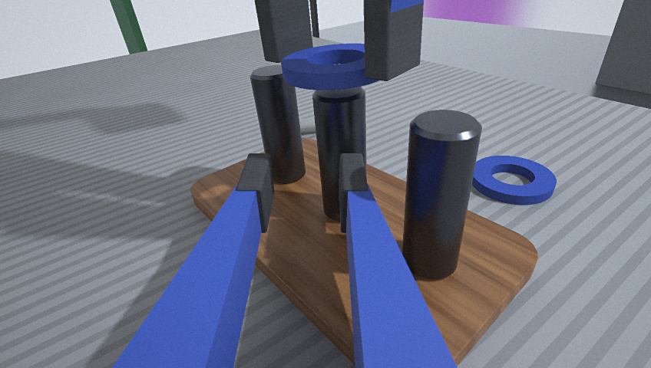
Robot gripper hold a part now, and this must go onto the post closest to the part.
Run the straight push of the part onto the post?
Yes. It's lined up and straight, so slide it straight on.
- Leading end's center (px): (337, 72)
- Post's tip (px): (338, 89)
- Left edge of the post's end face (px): (315, 91)
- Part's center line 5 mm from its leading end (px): (336, 58)
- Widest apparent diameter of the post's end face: 46 px
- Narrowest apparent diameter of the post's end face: 15 px
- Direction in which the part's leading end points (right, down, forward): [0.09, 0.83, 0.55]
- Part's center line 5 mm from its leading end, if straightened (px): (336, 58)
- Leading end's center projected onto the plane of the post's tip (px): (338, 89)
